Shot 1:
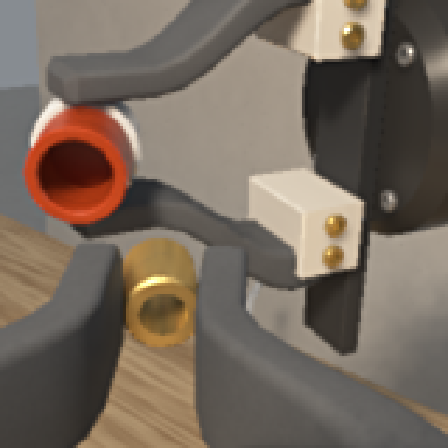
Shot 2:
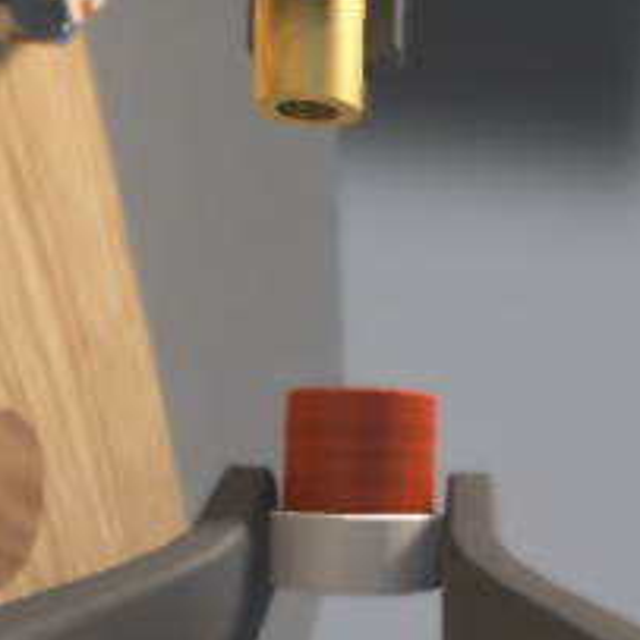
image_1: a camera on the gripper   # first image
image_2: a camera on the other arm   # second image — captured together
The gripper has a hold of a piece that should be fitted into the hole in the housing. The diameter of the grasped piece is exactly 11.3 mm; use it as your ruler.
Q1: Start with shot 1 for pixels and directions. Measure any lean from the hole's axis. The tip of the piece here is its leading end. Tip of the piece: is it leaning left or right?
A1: Left.
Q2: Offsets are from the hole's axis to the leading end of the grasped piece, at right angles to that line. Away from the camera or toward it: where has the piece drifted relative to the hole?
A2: Away from it
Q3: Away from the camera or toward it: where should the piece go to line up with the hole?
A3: Toward it
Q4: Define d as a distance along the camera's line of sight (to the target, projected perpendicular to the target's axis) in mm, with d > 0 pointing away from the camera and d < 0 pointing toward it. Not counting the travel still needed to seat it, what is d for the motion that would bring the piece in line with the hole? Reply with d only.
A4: -1.0
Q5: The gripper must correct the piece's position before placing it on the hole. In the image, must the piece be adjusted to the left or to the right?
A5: To the left
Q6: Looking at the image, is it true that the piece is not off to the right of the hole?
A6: No
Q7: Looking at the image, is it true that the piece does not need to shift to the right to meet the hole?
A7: Yes
